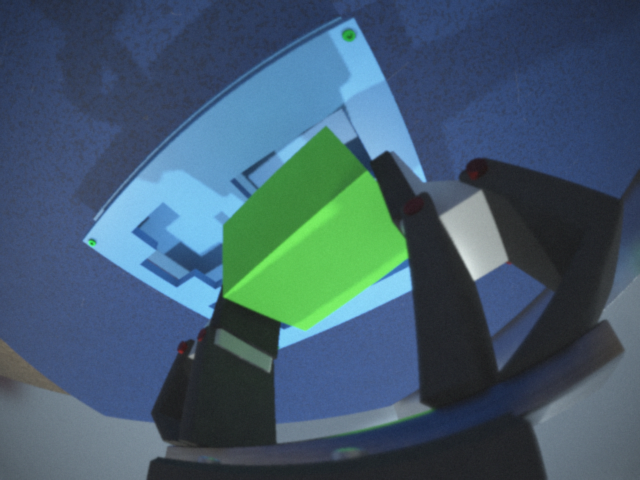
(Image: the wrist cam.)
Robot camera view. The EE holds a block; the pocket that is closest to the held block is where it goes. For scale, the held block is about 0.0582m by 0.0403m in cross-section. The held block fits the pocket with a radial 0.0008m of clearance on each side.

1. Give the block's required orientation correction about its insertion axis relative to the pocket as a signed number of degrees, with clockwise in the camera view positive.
9°
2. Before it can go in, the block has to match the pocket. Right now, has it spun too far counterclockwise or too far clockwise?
counterclockwise
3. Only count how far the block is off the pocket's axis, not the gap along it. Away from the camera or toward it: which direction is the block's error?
Away from the camera.
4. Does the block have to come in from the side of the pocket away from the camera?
Yes
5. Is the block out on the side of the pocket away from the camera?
Yes
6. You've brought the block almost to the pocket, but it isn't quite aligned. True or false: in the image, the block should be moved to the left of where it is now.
False
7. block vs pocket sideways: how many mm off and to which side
5.0 mm, left
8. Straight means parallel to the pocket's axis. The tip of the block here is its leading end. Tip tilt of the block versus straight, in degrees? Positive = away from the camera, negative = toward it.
+4°
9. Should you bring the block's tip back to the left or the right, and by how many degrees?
The right, 5°
